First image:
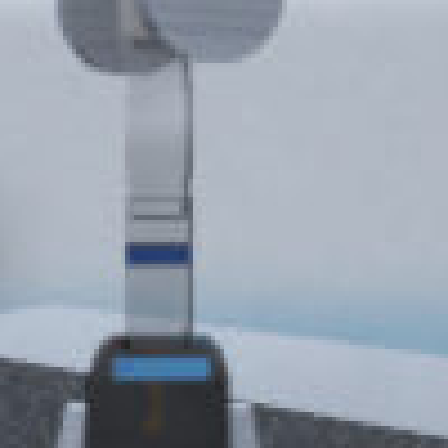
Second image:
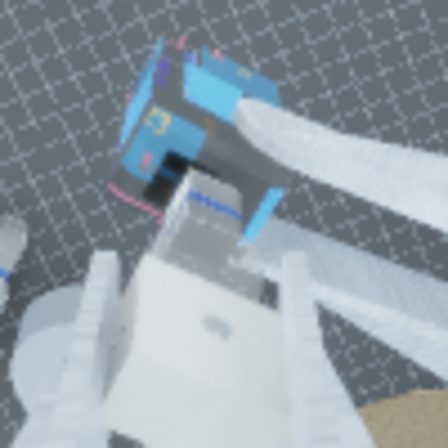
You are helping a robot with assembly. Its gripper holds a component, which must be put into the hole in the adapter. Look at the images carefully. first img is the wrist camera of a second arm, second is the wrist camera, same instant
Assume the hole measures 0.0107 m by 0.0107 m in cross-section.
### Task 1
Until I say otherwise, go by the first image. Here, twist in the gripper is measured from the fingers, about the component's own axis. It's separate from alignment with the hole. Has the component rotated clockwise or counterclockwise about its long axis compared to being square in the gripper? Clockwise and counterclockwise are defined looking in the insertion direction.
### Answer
Clockwise
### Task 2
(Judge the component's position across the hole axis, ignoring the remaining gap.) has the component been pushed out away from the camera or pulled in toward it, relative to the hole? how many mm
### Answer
pulled in toward the camera, 4.3 mm
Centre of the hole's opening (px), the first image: (155, 342)
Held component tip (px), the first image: (157, 346)
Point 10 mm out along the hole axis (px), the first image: (154, 276)
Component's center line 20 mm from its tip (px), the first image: (157, 210)
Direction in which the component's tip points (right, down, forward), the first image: [0.00, 1.00, 0.04]
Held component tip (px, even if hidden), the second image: (202, 195)
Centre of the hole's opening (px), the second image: (181, 186)
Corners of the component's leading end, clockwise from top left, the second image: (193, 171), (228, 187), (211, 219), (177, 203)
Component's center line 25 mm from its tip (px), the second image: (201, 257)
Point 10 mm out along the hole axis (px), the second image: (179, 208)
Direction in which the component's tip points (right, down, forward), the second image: [0.01, -0.30, 0.95]
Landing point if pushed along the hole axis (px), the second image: (202, 194)
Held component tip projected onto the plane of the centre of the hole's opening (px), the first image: (157, 347)
